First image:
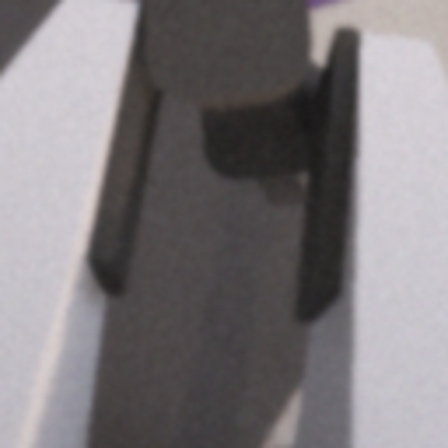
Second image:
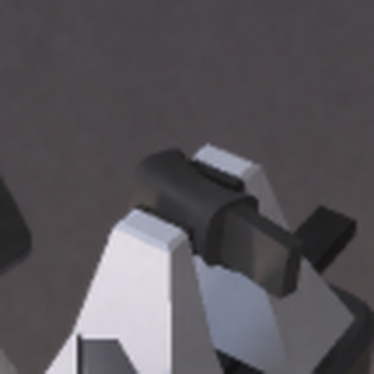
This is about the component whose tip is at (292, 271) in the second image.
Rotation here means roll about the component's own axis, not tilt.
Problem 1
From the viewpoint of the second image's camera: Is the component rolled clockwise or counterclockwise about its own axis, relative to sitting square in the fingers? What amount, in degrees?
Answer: clockwise, 11°
